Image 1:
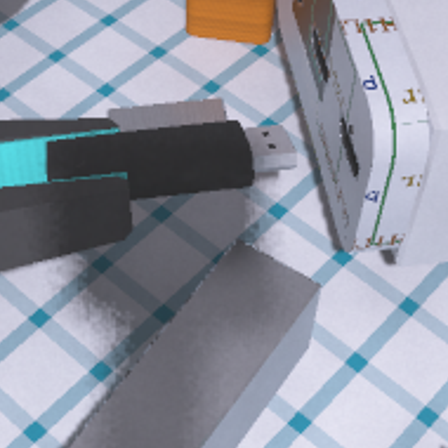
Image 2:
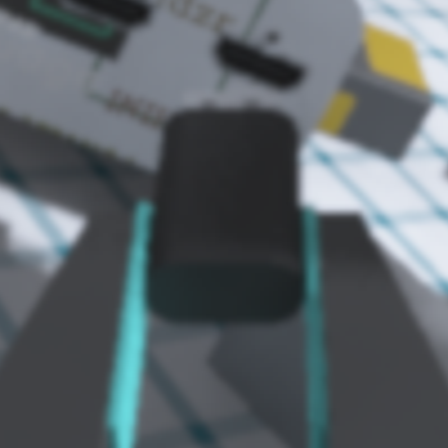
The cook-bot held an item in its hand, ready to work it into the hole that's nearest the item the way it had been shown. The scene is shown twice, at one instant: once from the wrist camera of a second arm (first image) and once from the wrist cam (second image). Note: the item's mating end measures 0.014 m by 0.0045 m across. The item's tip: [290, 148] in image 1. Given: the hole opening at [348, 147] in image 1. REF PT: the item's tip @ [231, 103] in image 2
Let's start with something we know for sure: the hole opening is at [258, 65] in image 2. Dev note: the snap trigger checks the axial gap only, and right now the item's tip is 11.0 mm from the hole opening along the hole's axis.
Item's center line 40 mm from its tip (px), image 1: [89, 169]
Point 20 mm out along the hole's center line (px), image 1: [249, 157]
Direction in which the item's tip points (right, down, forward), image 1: [0.99, -0.12, 0.12]
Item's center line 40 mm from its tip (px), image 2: [225, 256]
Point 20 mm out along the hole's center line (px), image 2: [258, 128]
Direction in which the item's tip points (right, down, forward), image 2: [0.00, -0.42, 0.91]
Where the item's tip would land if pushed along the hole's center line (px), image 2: [233, 69]
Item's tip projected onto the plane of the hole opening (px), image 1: [343, 143]
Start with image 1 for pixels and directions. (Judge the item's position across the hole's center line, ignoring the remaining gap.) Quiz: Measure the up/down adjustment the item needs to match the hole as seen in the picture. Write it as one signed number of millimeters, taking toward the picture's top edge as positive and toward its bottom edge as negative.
-1.0 mm
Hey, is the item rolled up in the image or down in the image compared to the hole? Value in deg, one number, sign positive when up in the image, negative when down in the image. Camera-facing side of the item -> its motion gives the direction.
25
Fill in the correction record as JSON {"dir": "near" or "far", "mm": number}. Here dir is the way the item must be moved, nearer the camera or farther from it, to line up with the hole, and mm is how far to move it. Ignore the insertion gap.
{"dir": "near", "mm": 4.0}
